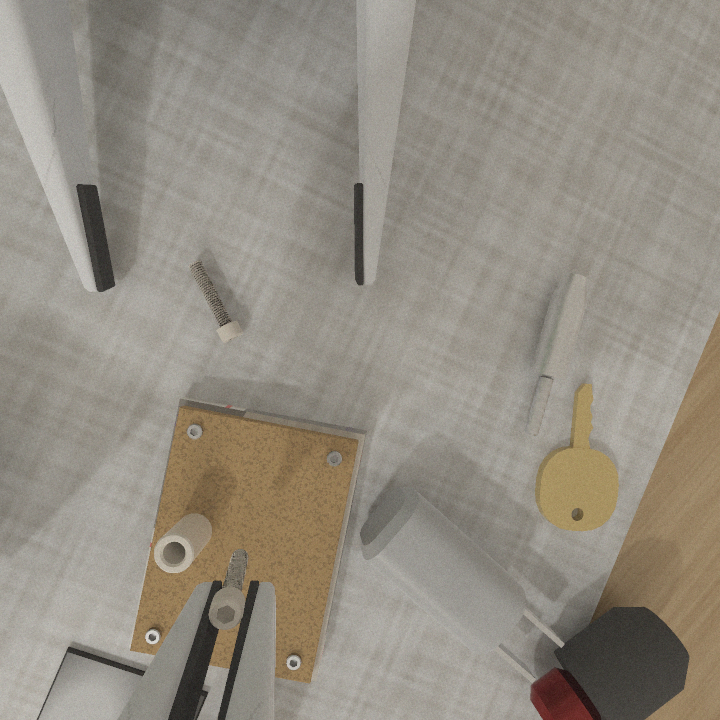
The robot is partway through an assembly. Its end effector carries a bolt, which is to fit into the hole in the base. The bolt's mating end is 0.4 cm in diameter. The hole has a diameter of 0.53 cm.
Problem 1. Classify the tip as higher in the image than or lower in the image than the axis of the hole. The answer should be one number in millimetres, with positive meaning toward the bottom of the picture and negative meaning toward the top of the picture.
0.7
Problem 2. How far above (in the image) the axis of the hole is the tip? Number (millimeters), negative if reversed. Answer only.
-0.7
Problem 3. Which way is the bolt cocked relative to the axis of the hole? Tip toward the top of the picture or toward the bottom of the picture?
up
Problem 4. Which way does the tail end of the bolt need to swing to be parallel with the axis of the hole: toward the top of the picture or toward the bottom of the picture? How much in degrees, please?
2° up
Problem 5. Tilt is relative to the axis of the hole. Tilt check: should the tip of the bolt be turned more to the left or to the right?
right
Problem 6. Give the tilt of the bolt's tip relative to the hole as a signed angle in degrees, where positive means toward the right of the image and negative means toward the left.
-7°
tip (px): (240, 556)
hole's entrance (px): (173, 553)
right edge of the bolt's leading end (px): (248, 556)
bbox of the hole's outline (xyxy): [162, 542, 184, 565]
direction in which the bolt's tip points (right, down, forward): [-0.15, -0.04, 0.99]
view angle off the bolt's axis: 25°
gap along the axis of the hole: 0.4 mm
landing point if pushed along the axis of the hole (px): (240, 556)
